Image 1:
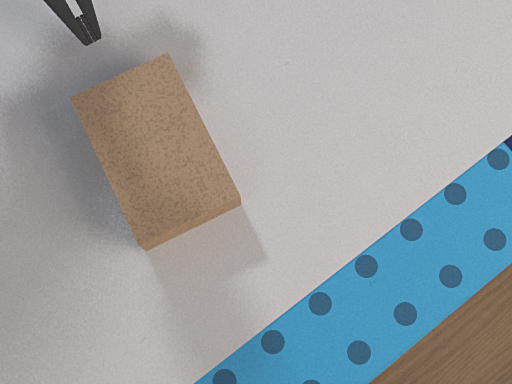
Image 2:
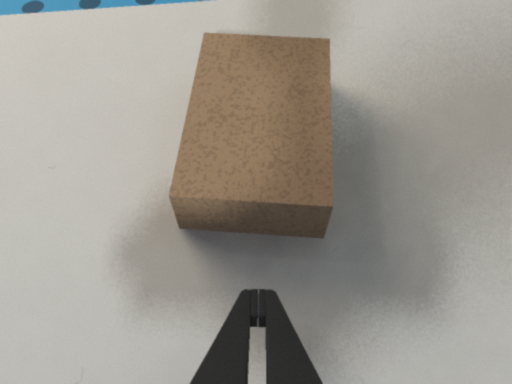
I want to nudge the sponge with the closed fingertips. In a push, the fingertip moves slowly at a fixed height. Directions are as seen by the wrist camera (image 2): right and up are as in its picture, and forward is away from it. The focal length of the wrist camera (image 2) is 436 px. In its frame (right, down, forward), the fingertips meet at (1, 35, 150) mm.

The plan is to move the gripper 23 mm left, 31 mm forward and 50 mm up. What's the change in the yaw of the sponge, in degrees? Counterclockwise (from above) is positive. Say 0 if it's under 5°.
-18
